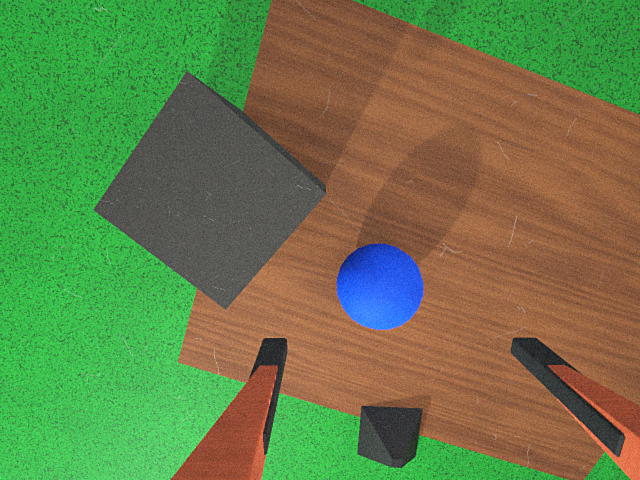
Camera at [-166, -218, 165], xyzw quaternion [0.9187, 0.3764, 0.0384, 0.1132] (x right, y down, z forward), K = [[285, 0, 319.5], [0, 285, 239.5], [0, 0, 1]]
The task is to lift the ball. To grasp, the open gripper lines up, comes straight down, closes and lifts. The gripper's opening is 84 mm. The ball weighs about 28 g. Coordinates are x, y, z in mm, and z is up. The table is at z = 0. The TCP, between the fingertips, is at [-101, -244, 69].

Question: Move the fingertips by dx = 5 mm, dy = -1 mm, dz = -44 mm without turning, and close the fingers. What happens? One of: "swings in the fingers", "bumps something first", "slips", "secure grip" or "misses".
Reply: secure grip

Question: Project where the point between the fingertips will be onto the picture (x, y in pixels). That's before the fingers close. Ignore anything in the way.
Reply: [382, 302]

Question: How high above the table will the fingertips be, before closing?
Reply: 25 mm

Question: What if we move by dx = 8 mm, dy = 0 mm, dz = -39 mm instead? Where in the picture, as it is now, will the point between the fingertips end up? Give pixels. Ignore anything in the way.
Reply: [389, 310]

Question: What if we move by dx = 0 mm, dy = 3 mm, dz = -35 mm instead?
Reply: [385, 298]

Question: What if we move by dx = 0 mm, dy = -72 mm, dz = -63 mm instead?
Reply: [289, 357]

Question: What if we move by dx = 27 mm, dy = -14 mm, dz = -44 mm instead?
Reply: [392, 344]

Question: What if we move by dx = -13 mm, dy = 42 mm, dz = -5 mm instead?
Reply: [457, 241]

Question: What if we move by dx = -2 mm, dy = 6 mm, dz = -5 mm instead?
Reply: [402, 324]

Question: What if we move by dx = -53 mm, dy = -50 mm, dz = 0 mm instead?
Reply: [206, 339]
